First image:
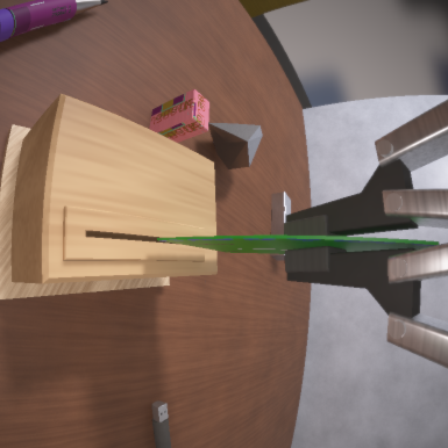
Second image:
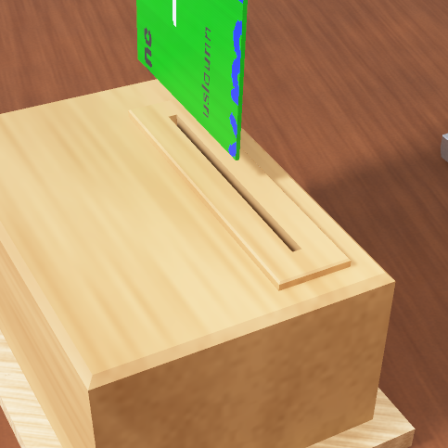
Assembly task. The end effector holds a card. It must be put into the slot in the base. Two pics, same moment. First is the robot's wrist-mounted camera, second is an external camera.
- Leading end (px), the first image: [198, 246]
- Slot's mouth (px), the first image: [151, 239]
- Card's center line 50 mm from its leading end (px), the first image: [317, 248]
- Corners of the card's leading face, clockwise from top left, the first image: [159, 238], [226, 250], [226, 252], [159, 240]
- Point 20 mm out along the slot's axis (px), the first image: [194, 233]
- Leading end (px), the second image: [184, 105]
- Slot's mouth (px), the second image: [229, 177]
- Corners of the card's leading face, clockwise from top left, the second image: [139, 61], [143, 61], [236, 157], [232, 158]
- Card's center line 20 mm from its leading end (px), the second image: [185, 17]
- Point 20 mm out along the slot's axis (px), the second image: [230, 90]
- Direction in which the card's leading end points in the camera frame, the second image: [-0.08, 0.78, 0.62]
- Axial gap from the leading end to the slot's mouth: 3.4 mm
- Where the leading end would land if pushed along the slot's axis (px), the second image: [184, 119]
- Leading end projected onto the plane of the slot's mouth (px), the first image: [192, 247]
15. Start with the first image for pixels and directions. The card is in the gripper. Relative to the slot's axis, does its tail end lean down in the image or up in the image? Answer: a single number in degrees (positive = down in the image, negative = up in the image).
4
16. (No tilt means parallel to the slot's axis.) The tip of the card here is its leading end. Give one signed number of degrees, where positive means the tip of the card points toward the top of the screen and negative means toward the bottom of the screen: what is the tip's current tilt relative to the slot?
4
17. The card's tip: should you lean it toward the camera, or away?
away
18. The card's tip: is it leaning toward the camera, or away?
toward
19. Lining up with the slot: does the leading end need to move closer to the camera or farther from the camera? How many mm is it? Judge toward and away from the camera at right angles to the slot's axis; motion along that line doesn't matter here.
Closer, 24.4 mm
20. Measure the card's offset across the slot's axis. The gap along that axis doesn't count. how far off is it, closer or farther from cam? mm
farther, 24.4 mm
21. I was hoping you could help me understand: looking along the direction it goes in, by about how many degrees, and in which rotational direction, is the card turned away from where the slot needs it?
2° clockwise
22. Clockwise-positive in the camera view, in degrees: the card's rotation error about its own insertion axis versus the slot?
2°
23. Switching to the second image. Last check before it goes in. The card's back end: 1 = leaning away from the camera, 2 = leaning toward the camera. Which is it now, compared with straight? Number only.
1
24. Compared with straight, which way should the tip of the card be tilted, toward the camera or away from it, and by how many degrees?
Away from the camera, 4°
